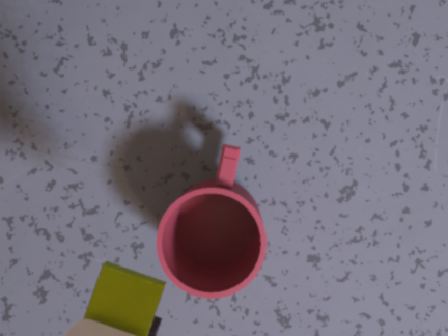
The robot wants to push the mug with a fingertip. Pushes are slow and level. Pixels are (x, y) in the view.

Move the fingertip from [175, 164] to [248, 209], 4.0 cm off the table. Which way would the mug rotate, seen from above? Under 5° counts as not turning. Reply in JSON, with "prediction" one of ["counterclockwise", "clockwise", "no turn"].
{"prediction": "clockwise"}

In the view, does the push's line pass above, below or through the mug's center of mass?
Above it

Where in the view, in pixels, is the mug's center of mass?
[216, 221]

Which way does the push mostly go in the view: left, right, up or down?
right
